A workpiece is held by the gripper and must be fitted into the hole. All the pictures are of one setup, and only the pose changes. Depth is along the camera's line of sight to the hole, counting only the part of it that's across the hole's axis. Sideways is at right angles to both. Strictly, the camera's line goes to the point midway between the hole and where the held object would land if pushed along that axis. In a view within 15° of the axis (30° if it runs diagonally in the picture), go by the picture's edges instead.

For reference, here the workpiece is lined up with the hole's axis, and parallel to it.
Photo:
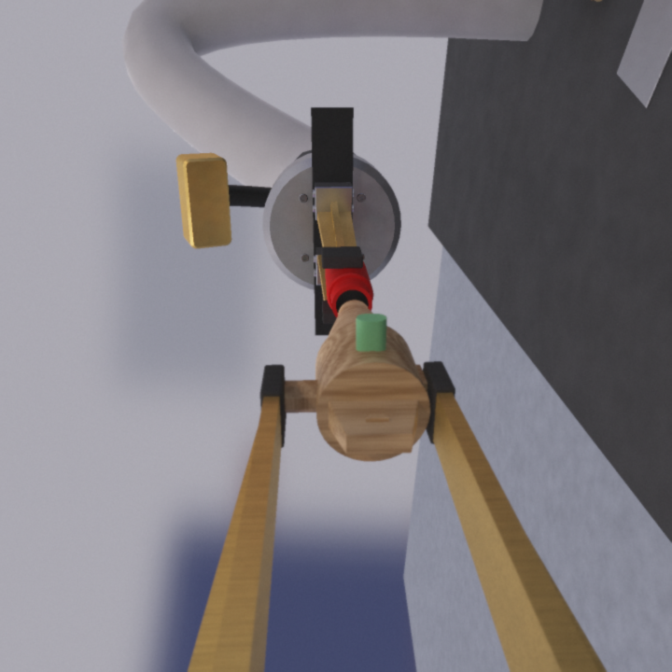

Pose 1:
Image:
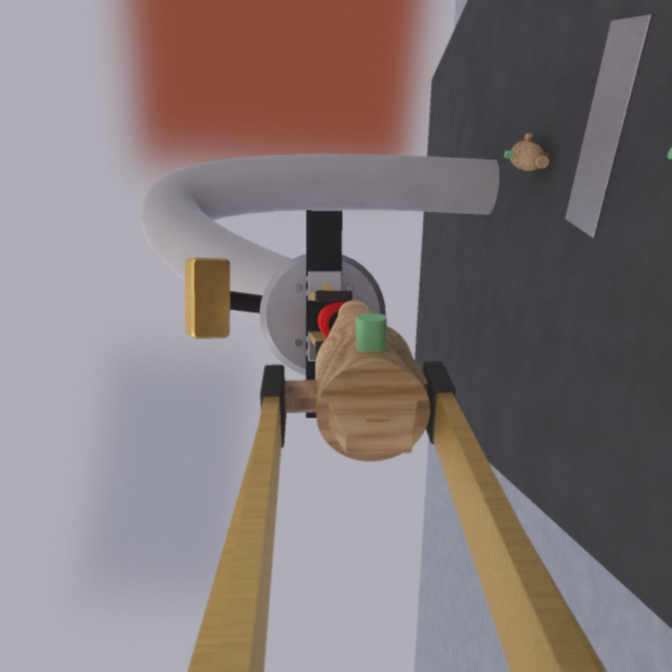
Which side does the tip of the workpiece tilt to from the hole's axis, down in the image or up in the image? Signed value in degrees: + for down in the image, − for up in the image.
-19
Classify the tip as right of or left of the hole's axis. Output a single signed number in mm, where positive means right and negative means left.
+1.4
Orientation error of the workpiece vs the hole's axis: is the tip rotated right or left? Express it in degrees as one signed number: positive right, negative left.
+1
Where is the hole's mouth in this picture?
(343, 324)
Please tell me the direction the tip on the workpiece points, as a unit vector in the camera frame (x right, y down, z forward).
[-0.04, -0.39, 0.92]
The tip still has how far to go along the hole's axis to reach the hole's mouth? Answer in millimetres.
Hard to tell when looking along the axis: about 15 to 39 mm. A look from the side would help.

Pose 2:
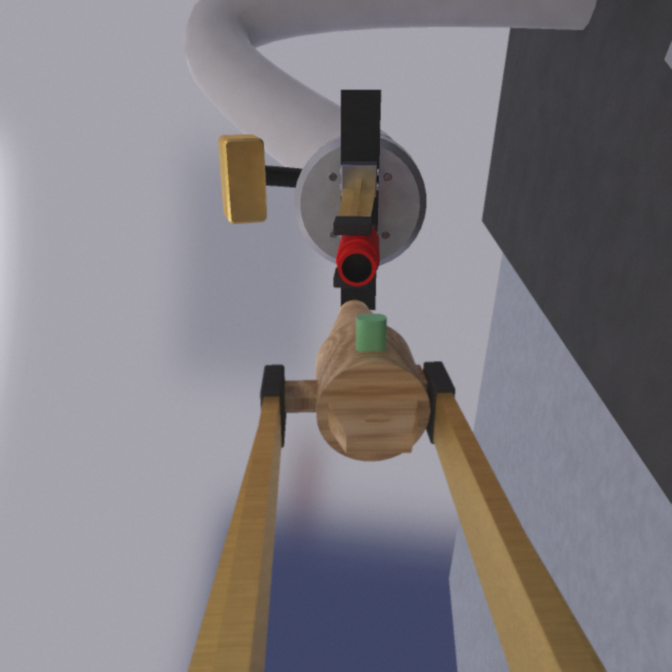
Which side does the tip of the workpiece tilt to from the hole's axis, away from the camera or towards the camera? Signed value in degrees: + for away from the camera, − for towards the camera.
+1
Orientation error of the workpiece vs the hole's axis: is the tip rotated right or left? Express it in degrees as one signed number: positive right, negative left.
-6
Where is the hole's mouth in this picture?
(356, 268)
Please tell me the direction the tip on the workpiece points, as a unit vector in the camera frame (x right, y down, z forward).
[-0.04, -0.39, 0.92]
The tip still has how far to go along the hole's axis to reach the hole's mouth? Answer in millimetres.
29.9 mm

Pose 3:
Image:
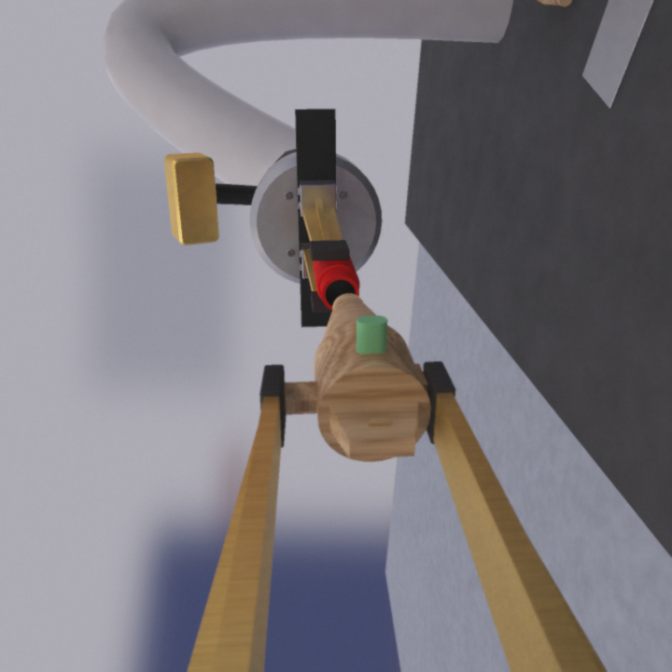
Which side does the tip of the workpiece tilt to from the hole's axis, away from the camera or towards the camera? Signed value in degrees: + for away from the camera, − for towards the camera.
-2
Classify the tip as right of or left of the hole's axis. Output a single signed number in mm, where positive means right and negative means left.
+1.4
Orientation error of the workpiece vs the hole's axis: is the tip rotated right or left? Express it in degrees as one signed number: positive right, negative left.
+1
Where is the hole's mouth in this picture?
(340, 294)
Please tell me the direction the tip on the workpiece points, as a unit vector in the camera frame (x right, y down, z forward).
[-0.07, -0.44, 0.90]
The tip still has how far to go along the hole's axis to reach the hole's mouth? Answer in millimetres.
26.5 mm

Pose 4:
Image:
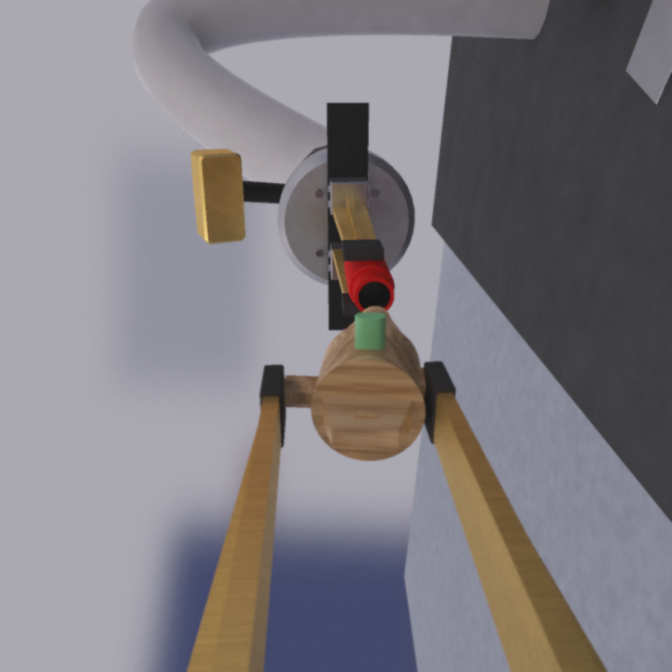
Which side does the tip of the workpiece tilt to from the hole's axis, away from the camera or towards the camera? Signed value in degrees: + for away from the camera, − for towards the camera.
+4
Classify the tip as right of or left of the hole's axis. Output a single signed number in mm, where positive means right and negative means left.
-2.0
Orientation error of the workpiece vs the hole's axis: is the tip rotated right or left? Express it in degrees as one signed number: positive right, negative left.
+7
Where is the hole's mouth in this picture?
(374, 296)
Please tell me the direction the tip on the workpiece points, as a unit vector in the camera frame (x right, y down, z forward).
[0.09, -0.35, 0.93]
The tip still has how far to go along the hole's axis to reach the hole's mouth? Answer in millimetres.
12.7 mm

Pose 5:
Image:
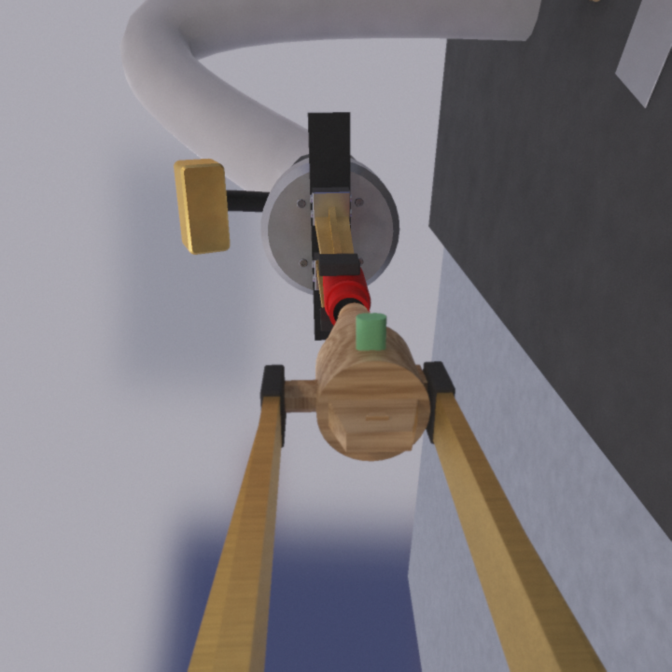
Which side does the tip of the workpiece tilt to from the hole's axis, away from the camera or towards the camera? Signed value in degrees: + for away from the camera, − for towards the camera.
+1
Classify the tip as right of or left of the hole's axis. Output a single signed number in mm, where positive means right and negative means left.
+1.3
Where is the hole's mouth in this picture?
(349, 313)
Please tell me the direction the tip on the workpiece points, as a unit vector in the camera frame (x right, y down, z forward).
[-0.04, -0.37, 0.93]
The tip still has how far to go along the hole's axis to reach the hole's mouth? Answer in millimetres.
7.6 mm

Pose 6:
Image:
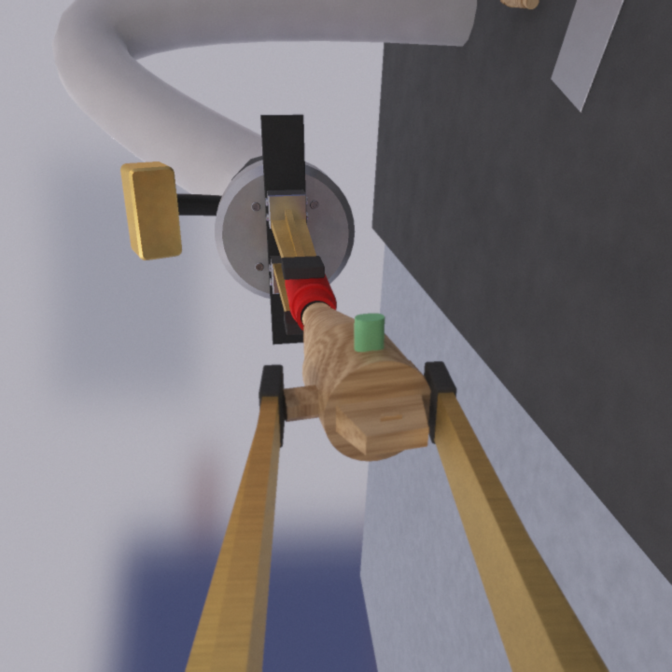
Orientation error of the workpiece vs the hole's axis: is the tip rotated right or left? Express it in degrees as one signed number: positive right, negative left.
-6
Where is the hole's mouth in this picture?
(316, 316)
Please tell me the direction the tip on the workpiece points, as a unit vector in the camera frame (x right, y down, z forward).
[-0.25, -0.37, 0.89]
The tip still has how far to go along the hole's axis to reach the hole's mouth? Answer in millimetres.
8.1 mm

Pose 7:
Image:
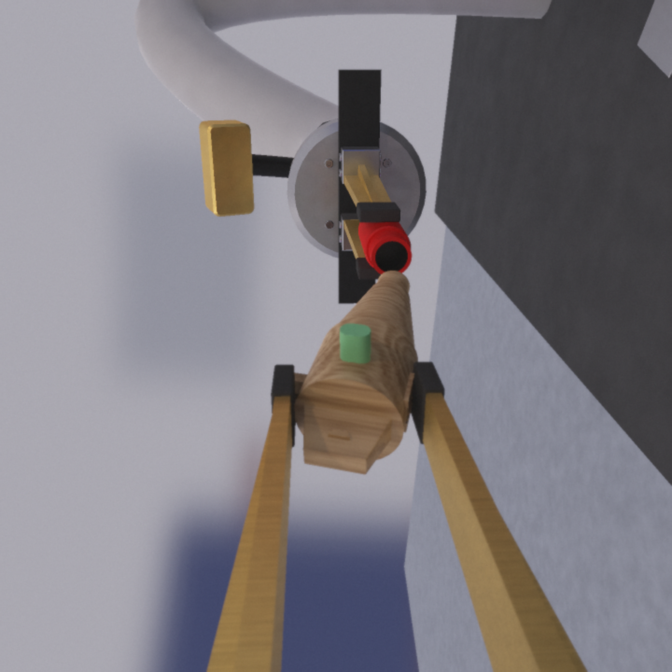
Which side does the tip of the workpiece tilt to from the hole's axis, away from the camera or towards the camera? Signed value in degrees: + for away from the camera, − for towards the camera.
-4
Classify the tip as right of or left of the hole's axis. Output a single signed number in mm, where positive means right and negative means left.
-3.0
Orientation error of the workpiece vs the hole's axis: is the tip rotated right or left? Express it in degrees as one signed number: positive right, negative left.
+20
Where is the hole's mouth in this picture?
(391, 257)
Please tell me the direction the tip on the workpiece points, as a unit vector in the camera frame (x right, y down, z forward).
[0.25, -0.57, 0.78]
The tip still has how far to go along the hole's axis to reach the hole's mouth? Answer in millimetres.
18.6 mm
